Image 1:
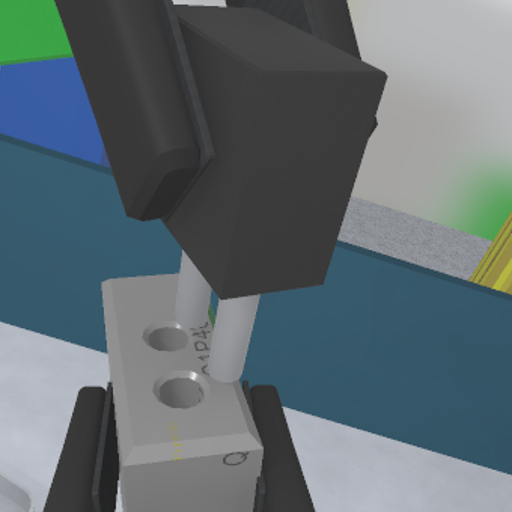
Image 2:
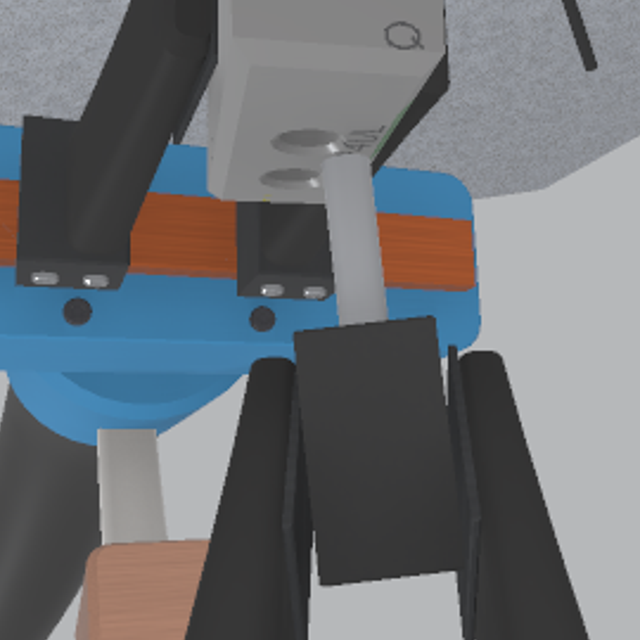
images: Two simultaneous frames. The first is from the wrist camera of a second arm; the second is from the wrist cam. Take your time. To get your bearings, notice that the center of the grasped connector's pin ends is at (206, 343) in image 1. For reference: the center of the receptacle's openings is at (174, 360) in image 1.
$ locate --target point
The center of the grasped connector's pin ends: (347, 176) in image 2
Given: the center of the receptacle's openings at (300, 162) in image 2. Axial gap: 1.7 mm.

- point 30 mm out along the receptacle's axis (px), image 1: (174, 149)
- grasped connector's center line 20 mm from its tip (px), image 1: (228, 215)
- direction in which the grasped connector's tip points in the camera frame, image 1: [-0.11, 0.76, 0.65]
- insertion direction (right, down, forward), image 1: [-0.01, 0.77, 0.64]
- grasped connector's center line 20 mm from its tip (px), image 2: (368, 364)
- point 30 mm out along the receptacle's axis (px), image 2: (305, 448)
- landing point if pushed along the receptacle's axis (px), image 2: (346, 161)
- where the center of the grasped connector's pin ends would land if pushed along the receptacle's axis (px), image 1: (206, 352)

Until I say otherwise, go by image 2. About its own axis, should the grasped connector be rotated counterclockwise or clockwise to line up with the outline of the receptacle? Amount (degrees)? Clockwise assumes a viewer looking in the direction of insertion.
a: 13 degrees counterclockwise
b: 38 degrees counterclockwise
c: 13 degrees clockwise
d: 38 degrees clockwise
c

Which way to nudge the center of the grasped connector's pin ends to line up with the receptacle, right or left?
left

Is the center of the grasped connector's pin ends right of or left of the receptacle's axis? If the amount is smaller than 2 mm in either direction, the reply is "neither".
right

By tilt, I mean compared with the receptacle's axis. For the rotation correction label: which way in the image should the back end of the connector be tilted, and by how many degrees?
Left, 5°

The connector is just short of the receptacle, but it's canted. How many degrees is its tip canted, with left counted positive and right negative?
+5°

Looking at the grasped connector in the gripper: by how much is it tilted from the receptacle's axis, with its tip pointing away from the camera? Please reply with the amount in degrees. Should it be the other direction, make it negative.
-3

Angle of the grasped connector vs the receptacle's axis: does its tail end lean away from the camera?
yes
